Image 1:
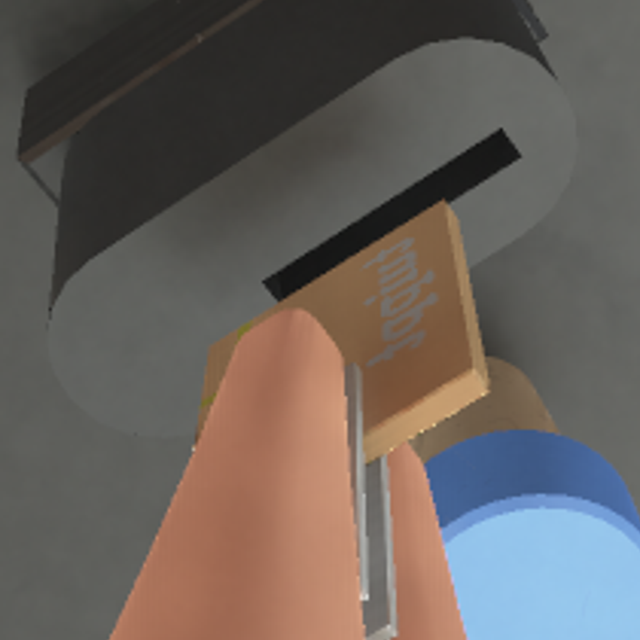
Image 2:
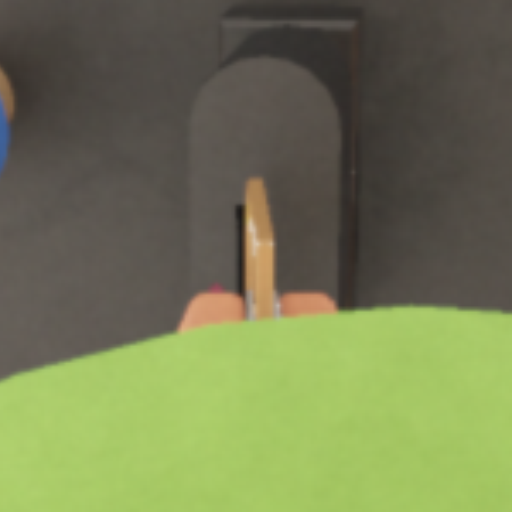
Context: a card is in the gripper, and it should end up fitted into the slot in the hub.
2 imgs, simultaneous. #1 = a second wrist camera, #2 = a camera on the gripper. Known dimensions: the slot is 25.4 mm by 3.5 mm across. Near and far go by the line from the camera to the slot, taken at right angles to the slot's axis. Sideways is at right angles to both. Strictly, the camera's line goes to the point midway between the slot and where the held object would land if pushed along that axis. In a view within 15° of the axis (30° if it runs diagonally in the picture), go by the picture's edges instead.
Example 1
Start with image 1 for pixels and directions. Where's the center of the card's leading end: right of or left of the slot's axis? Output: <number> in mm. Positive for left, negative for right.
6.2
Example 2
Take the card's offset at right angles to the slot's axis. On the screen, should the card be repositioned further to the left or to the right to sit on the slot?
It should be repositioned further to the right.
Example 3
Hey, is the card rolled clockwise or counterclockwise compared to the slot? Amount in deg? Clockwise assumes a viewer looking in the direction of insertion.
0°
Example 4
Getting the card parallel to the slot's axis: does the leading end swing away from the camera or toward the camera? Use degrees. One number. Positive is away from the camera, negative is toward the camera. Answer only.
-8
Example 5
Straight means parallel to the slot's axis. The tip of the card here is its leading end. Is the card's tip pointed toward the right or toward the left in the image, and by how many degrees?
Toward the right, 4°
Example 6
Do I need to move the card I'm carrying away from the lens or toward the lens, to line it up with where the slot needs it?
I need to move it toward the lens.
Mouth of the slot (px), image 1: (390, 220)
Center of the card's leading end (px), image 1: (331, 282)
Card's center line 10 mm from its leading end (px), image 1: (331, 332)
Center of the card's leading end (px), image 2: (254, 265)
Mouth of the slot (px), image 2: (248, 292)
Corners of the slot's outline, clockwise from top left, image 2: (236, 205), (261, 205), (260, 376), (236, 374)
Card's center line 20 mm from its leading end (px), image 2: (259, 310)
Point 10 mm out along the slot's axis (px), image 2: (239, 314)
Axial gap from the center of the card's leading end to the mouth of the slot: 6.9 mm
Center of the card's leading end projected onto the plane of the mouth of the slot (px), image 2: (259, 251)
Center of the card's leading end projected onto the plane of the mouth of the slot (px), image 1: (324, 243)
